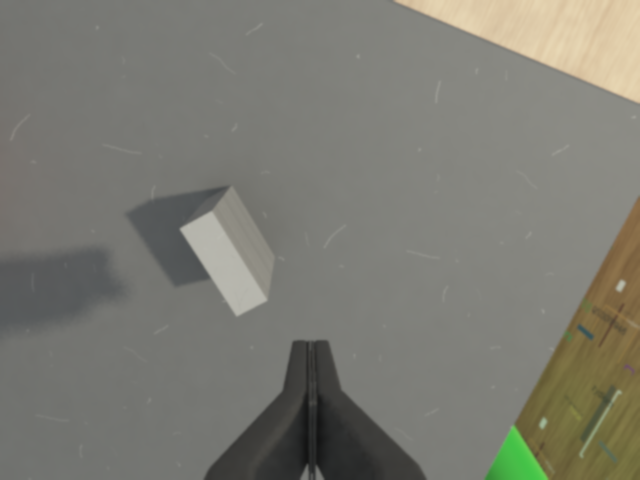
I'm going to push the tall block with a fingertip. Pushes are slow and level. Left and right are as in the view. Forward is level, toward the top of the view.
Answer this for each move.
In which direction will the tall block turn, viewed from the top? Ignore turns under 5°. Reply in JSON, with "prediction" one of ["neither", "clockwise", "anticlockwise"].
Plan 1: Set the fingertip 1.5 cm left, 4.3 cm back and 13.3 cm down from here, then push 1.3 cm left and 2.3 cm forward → {"prediction": "neither"}
